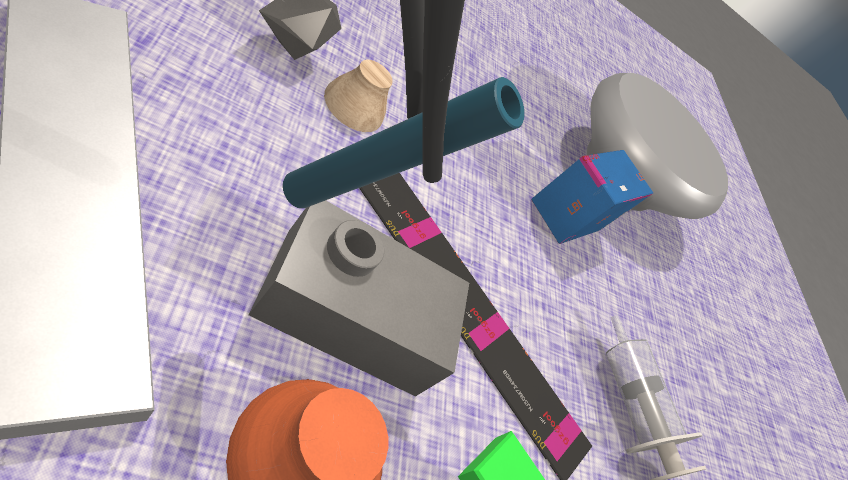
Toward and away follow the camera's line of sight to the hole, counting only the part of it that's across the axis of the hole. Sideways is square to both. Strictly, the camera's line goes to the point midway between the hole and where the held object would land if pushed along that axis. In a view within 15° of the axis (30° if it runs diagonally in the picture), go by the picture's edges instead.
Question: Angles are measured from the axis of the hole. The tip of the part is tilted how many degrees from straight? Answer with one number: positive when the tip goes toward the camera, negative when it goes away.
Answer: -5°
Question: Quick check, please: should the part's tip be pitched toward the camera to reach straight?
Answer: Yes
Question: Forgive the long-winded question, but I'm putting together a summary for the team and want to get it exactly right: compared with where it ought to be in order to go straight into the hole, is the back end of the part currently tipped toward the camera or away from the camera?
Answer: Toward
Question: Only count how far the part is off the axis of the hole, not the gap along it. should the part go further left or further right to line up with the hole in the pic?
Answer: further right
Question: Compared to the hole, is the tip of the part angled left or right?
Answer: Left.
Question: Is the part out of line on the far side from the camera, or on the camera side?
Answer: On the camera side, 21 mm.
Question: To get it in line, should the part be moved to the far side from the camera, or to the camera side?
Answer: To the far side from the camera, 21 mm.
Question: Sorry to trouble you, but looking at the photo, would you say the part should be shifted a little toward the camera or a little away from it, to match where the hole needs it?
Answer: away
